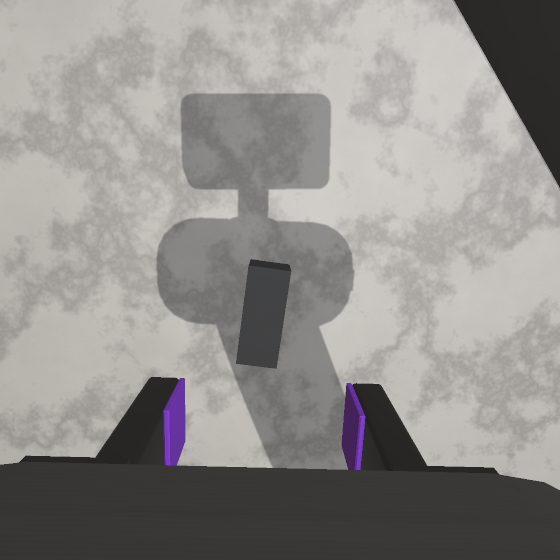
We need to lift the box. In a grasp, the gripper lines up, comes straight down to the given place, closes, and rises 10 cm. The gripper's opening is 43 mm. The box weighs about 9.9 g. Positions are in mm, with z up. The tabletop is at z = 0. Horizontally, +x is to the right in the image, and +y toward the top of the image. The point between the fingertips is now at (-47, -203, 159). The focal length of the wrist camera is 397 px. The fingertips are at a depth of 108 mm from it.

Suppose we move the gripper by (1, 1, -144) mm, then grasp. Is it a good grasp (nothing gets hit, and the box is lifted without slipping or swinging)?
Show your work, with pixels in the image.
Open fingertips: (236, 287) and (304, 289)
Their height above the table: 15 mm
Way in: clear.
The fingers overlap it by 9 mm from their tips.
Width at the pads: 27 mm
Once gripped, the pads press on it head-on.
Weight: about 9.9 g
Center of mass: (263, 312), 17 mm horizontally from the middle of where it's gripped
The pads can hold that.
Answer: Yes

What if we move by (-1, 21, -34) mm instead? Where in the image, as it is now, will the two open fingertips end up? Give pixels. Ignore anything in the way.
(200, 302) and (325, 306)

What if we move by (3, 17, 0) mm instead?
(195, 349) and (359, 354)

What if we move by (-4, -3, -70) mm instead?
(210, 334) and (307, 337)

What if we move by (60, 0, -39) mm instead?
(372, 353) and (487, 356)

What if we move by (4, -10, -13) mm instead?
(209, 416) and (348, 420)

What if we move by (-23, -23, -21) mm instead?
(131, 440) and (261, 444)

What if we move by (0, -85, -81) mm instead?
(227, 477) and (311, 479)

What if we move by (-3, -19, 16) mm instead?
(164, 516) and (341, 520)
